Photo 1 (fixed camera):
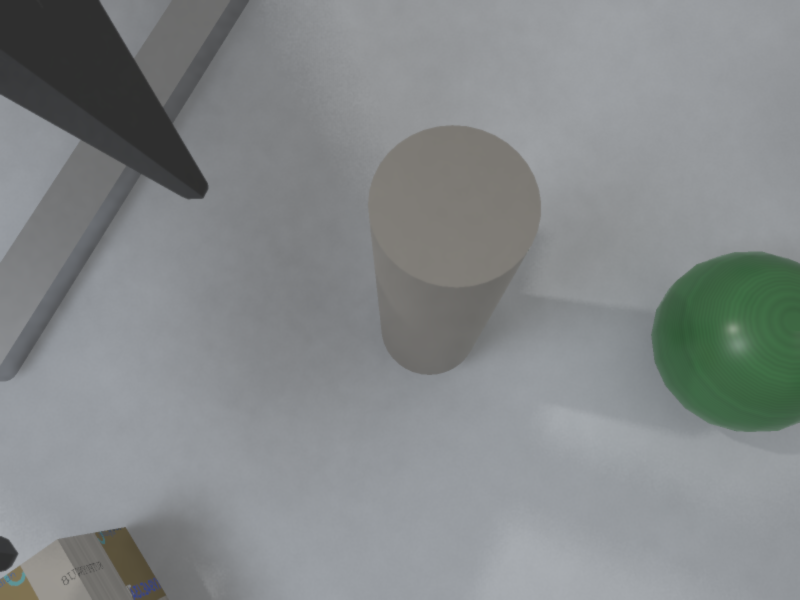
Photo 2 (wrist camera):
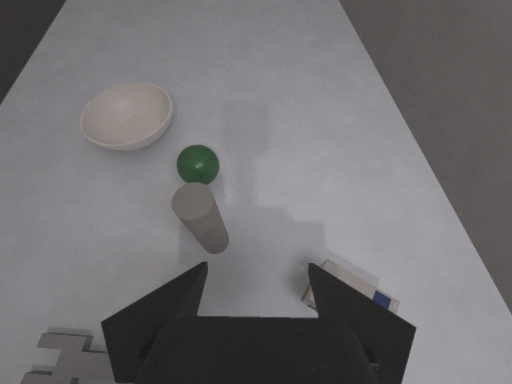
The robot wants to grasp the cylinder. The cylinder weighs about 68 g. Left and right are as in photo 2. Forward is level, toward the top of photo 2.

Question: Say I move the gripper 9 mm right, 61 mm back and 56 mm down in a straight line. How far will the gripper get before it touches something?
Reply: All the way
